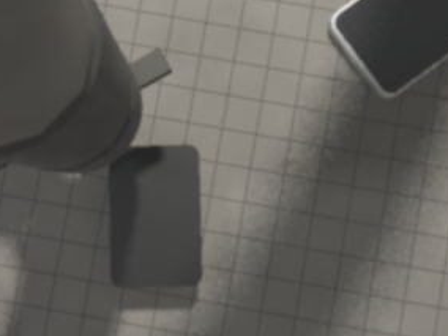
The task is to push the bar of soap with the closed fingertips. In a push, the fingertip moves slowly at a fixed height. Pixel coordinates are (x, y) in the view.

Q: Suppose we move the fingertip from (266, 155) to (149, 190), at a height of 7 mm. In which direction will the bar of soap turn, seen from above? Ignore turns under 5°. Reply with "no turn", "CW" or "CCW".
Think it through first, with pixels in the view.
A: In the view, it goes mostly left.
The center of mass is at (156, 214).
The push's line passes above the center of mass.
Pushing left, above the center of mass, turns it counterclockwise.
Answer: CCW
